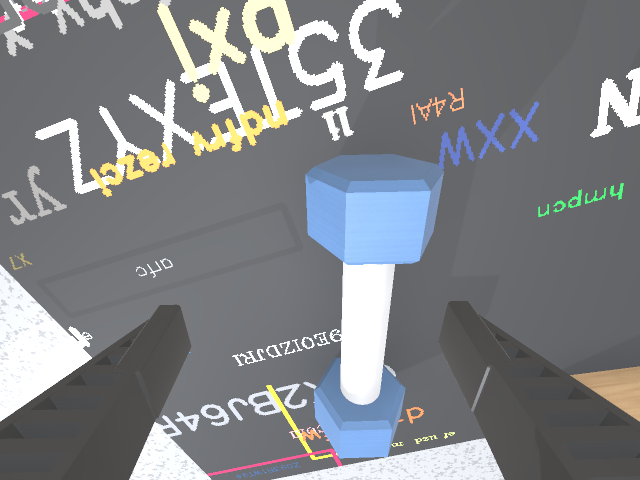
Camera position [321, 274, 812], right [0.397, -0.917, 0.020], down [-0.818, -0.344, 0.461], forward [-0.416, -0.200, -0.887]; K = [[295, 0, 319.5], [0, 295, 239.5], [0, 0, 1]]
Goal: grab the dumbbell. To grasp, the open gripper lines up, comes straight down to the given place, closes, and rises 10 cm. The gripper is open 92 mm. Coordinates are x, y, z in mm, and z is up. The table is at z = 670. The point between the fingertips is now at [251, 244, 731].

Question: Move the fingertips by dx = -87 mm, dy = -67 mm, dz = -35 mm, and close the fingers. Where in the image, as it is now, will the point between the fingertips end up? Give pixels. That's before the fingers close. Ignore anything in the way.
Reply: [358, 410]

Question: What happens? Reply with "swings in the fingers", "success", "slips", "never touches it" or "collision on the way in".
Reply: slips

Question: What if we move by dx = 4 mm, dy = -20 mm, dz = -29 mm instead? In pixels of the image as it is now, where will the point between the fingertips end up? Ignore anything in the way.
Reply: [359, 285]

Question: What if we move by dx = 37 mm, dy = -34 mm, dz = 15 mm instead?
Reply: [472, 305]
